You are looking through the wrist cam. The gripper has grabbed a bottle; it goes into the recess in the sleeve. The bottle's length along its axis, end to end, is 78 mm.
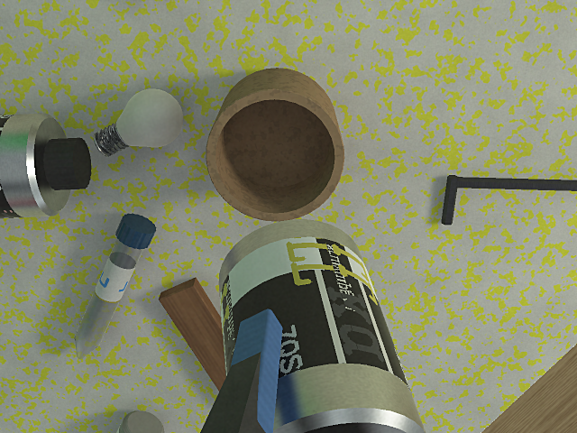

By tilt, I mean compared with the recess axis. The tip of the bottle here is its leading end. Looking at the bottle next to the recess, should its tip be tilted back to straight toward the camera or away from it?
Its tip should be tilted back away from the camera.
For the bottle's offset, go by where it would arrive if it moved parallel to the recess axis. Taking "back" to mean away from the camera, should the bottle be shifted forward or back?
forward
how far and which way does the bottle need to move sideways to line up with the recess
6.7 mm left
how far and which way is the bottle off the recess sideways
6.7 mm right
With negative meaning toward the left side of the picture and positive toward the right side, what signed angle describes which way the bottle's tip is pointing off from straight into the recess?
-9°
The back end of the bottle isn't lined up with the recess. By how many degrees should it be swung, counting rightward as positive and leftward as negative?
-9°
